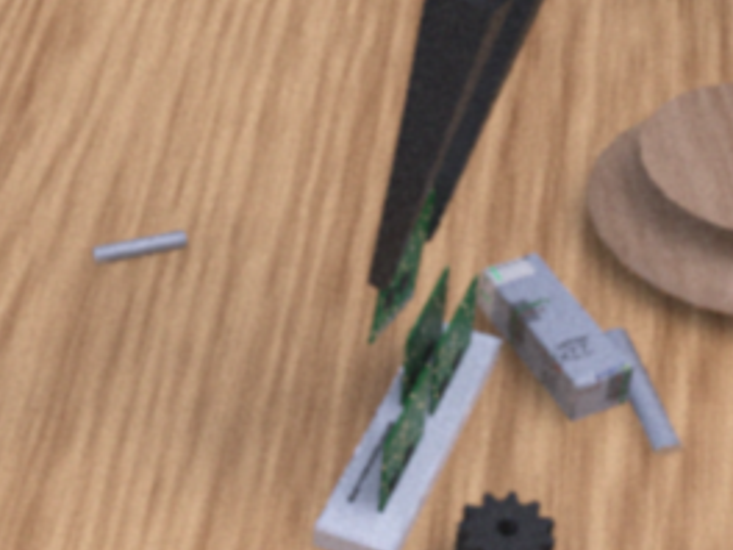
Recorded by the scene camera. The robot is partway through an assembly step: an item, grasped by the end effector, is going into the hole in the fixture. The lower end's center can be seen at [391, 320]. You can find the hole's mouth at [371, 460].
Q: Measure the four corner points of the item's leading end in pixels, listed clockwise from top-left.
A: [408, 296], [413, 298], [372, 344], [367, 343]

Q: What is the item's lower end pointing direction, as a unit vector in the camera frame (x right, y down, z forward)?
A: [-0.13, 0.88, 0.46]

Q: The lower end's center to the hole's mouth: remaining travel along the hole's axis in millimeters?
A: 66 mm

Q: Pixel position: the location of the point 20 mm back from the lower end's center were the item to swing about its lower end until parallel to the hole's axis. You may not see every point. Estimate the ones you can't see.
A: [395, 273]

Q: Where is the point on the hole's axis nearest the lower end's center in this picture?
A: [383, 319]

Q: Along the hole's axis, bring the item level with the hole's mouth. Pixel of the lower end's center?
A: [379, 461]

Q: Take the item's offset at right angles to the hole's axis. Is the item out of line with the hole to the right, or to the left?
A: right

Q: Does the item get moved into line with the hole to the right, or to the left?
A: left

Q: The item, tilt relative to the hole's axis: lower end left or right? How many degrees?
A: Left, 6°

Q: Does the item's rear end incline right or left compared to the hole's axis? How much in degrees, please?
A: Right, 6°

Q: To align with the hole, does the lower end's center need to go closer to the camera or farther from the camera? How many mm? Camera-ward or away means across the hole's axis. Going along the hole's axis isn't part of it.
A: 0 mm

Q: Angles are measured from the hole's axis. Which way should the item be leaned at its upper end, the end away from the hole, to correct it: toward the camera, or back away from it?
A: Toward the camera

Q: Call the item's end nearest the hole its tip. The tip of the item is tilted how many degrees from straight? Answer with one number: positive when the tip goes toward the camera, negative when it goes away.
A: +18°
